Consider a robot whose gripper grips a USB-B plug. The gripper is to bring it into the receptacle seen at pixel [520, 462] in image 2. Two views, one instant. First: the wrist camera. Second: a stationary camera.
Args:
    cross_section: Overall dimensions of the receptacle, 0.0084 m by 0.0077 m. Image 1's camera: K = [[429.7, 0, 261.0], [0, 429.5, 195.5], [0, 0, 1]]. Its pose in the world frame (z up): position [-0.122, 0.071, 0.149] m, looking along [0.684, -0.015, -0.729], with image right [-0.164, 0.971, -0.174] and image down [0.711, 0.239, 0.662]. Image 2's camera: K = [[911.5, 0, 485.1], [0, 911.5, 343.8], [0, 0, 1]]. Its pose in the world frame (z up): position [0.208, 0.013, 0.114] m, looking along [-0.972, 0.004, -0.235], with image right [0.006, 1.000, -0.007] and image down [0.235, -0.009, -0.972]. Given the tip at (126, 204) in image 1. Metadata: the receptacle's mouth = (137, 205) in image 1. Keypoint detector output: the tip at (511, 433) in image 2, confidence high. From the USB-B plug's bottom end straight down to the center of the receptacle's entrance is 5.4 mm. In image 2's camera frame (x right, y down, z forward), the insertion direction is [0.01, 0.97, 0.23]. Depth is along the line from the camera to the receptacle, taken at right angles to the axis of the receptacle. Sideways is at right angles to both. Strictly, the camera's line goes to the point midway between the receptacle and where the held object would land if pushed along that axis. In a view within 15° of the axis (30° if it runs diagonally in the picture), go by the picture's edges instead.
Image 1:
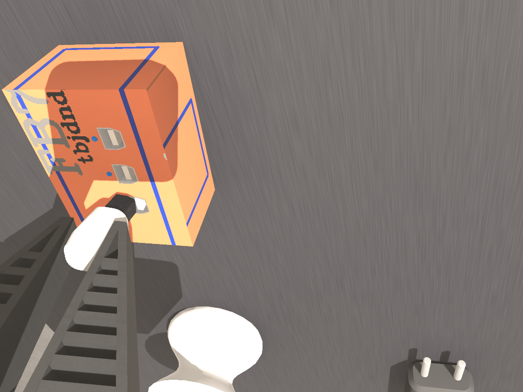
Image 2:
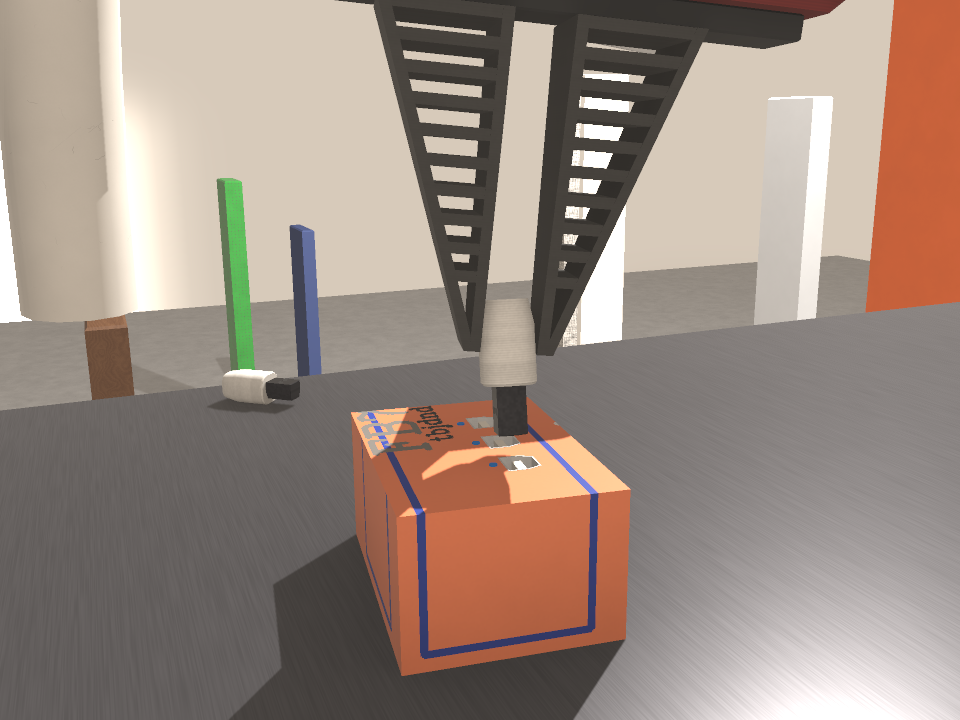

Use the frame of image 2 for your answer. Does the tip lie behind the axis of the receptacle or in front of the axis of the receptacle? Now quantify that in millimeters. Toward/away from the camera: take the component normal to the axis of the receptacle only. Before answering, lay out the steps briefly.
Image 2: tip at (511, 433), receptacle at (520, 462)
Image 1: tip at (126, 204), receptacle at (137, 205)
Let g be the gap along the axis, d the offset away from image 2's camera, and s the offset to the right in image 2
s ≈ -2.1 mm
In image 2 it looks 6.9 mm out along the axis: 0.93 g + 0.36 d = 6.9
In image 1 it looks 1.5 mm out along the axis: 0.77 g - 0.6 d - 0.21 s = 1.5
Solving: g = 5.4 mm, d = 5.2 mm
Answer: 5.2 mm behind
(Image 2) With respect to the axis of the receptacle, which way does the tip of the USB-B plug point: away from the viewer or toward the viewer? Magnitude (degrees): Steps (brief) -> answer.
If it were straight, the USB-B plug would be seen about 71° from end-on
It's seen about 82° from end-on
Its tail end leans 82 - 71 = 11° away from the viewer, so its tip points toward the viewer
Answer: 11° toward
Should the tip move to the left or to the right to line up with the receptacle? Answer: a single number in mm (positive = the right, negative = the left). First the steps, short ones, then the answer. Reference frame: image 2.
Tip at (511, 433), receptacle at (520, 462)
Gap along the axis ≈ 5.4 mm
Pushed straight in, it lands at (511, 454)
Its miss has a component of 8.9 px to the left
Scale that way ≈ 4.17 px/mm
Offset = 8.9 / 4.17 = 2.1 mm
Answer: 2.1
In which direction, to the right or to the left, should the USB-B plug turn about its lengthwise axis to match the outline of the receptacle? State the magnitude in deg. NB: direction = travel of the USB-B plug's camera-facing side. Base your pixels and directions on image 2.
8° right
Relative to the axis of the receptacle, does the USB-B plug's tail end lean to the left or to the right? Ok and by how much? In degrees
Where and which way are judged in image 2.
3° left
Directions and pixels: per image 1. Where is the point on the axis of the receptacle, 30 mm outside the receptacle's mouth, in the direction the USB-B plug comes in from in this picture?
(104, 264)
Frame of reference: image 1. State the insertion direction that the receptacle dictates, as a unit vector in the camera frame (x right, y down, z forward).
[0.17, -0.66, 0.73]
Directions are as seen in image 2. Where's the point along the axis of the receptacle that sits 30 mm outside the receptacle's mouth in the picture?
(520, 339)
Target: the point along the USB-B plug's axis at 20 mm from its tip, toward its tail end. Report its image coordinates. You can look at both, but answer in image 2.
(507, 350)
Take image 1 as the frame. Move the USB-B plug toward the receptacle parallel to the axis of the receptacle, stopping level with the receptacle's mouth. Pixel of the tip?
(132, 194)
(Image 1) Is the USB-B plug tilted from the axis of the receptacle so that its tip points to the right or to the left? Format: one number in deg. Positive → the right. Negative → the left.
6
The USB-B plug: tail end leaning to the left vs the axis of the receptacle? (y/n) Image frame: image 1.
Yes
